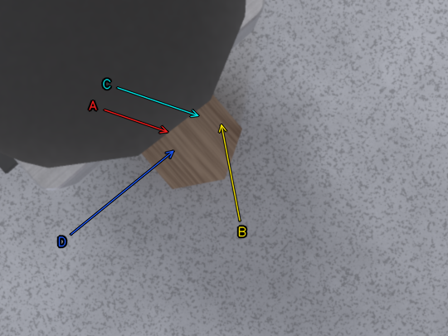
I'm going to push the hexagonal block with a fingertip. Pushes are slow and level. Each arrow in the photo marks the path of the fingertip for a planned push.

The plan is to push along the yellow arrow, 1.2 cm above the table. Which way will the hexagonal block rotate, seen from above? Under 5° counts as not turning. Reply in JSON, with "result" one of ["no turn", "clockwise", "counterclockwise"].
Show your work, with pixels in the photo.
The push goes from (239, 220) to (221, 124).
In the photo, it goes mostly up.
The center of mass is at (189, 139).
The push's line passes right of the center of mass.
Pushing up, right of the center of mass, turns it counterclockwise.
Answer: {"result": "counterclockwise"}
